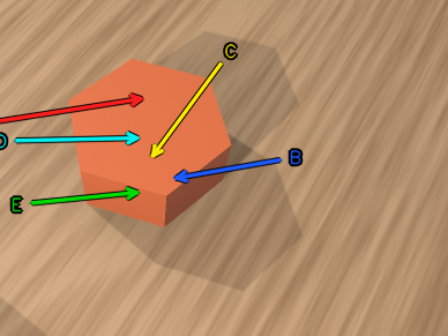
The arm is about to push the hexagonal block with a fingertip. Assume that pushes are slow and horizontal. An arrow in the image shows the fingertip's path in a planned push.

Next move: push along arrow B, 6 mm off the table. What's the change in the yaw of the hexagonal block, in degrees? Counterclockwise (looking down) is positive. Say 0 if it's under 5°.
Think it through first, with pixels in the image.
The push goes from (279, 160) to (176, 177).
In the image, it goes mostly left.
The center of mass is at (147, 141). Projected to the push's height, it's at (147, 150).
The push's line passes below the center of mass.
Pushing left, below the center of mass, turns it clockwise.
Answer: -23
